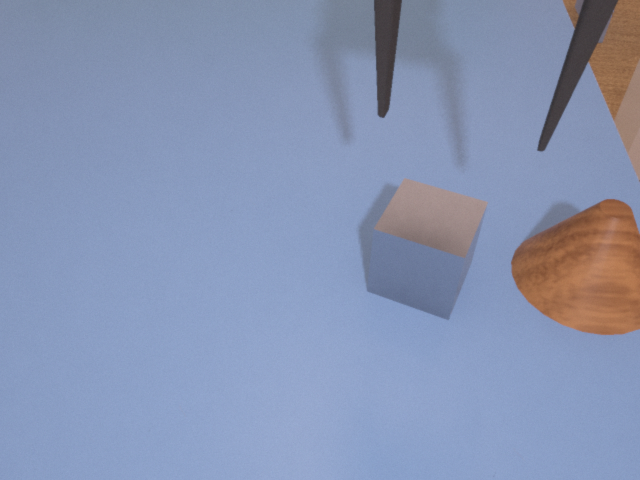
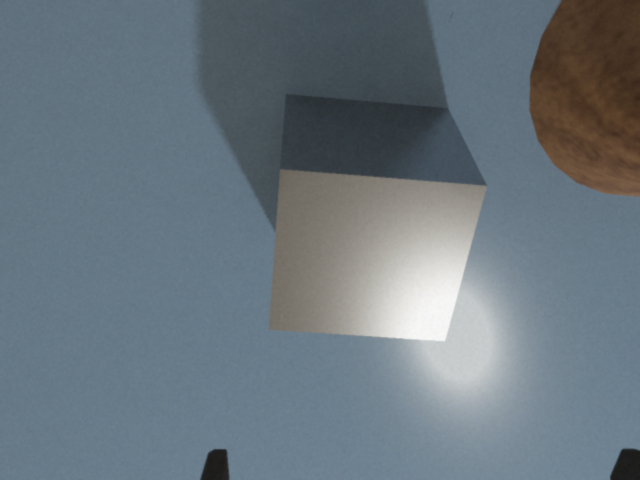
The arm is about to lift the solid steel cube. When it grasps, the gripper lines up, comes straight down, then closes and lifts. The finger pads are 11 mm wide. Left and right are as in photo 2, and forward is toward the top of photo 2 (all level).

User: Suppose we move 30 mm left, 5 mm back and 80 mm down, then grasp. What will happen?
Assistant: A finger hits the solid steel cube on the way in.

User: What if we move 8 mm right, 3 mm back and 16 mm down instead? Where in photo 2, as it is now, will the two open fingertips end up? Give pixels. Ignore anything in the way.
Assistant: (274, 405) and (616, 405)
